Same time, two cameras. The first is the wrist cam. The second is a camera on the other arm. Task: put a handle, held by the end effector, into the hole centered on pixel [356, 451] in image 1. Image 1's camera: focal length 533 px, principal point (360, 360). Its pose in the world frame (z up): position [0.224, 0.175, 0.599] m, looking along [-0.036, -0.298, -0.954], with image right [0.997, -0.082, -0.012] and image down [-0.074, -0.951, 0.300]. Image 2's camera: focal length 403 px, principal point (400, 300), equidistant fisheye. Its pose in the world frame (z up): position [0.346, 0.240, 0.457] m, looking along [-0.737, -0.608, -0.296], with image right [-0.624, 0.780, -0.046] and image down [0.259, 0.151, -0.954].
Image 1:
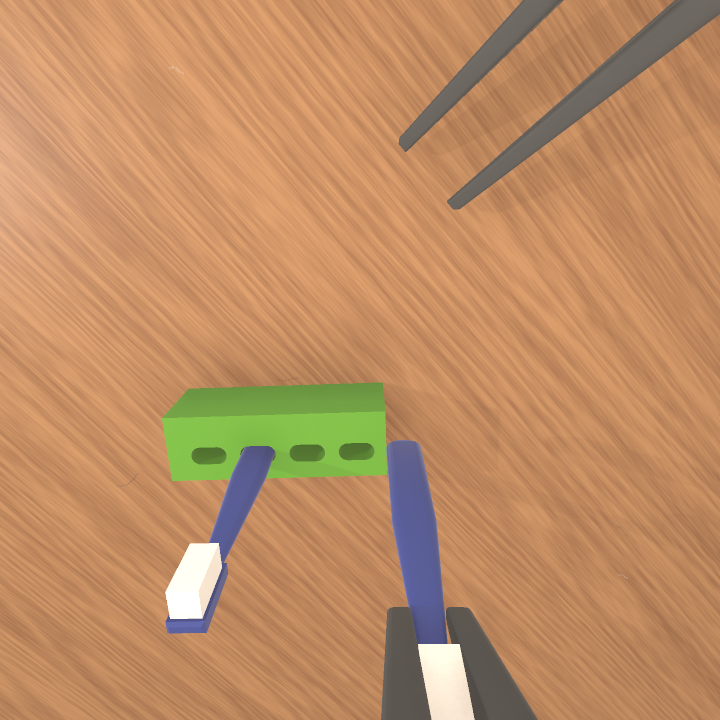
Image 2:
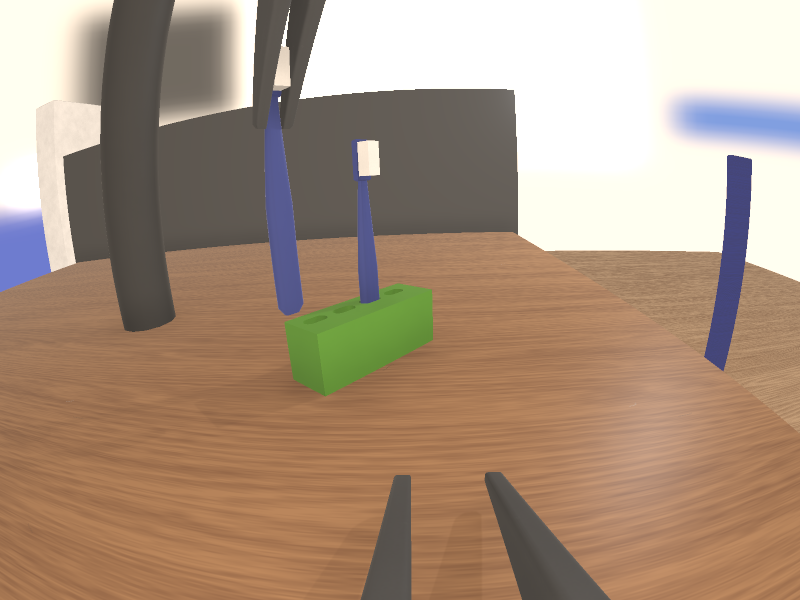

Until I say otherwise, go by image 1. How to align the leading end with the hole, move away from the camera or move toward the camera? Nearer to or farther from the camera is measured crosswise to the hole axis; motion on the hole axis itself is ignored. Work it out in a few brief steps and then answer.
Image 1: leading end at (403, 444), hole at (356, 451)
Image 2: leading end at (292, 312), hole at (315, 319)
Let g be the gap along the axis, d the offset away from image 1's camera, and s the offset to the right in image 1
s ≈ 20.7 mm
In image 1 it looks -3.8 mm out along the axis: 0.46 g + 0.89 d - 0.08 s = -3.8
In image 2 it looks 5.0 mm out along the axis: 0.95 g + 0.26 d - 0.19 s = 5.0
Solving: g = 11.7 mm, d = -8.5 mm
Final answer: away
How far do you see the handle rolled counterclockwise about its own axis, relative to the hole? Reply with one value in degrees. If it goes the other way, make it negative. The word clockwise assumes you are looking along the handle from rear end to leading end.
-1
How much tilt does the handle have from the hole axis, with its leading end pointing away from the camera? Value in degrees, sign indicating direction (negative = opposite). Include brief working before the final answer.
If it were straight, the handle would be seen about 27° from end-on
It's seen about 28° from end-on
Its rear end leans 28 - 27 = 1° away from the camera, so its leading end points toward the camera
Final answer: -1
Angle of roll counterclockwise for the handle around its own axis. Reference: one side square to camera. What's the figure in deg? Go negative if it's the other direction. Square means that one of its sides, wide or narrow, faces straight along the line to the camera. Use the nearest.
-8
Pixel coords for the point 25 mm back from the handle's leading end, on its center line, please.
(407, 474)
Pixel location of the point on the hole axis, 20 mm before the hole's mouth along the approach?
(355, 473)
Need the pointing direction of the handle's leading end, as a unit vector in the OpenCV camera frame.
[0.01, -0.32, 0.95]
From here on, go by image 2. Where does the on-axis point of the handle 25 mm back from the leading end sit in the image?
(285, 266)
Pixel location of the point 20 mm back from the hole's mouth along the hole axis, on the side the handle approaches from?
(311, 286)
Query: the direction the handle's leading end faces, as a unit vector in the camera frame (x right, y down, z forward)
[0.06, 0.96, 0.29]
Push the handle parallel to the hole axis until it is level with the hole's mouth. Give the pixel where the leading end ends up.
(295, 333)
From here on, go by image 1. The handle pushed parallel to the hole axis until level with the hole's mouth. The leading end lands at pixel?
(401, 432)
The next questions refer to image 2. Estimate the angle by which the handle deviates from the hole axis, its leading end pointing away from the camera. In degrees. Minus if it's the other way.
-1
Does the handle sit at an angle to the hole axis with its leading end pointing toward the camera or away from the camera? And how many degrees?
toward, 1°
